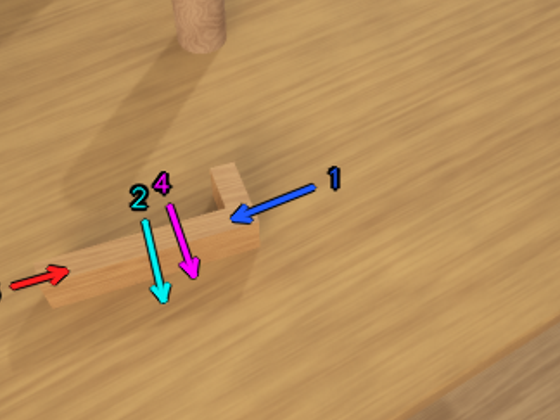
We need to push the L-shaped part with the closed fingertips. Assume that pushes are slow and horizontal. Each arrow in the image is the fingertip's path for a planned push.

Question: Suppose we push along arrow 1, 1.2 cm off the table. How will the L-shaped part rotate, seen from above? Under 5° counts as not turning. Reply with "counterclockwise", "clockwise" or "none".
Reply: none
